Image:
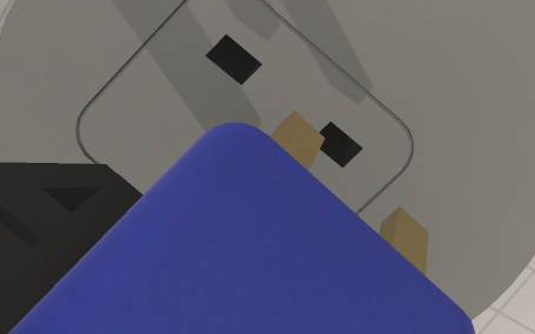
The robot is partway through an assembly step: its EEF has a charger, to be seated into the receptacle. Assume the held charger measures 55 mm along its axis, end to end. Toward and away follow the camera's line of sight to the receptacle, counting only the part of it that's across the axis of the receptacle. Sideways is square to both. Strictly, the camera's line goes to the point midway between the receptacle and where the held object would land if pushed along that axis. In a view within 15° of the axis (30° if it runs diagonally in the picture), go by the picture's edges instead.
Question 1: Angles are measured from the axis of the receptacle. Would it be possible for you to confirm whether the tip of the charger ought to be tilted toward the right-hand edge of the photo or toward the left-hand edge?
It ought to be tilted toward the left-hand edge.

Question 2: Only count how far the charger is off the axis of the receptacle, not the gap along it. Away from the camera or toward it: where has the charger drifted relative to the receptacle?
Away from it

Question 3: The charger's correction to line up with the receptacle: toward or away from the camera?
Toward

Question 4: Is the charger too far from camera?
Yes

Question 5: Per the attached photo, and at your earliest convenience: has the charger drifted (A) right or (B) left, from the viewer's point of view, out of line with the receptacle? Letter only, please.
A

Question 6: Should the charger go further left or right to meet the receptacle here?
left

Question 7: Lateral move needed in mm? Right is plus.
-14 mm
